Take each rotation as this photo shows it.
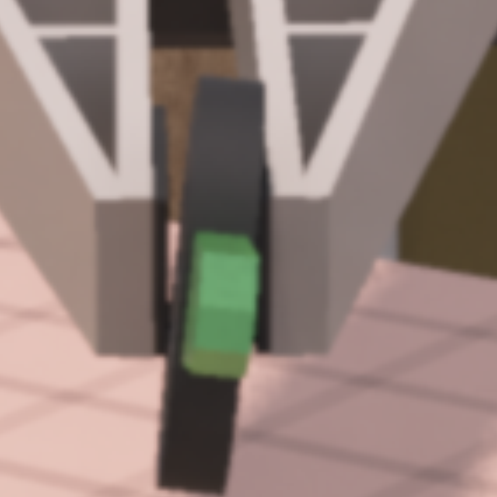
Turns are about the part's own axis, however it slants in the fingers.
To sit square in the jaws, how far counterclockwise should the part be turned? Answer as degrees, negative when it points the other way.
+7
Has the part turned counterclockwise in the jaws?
No
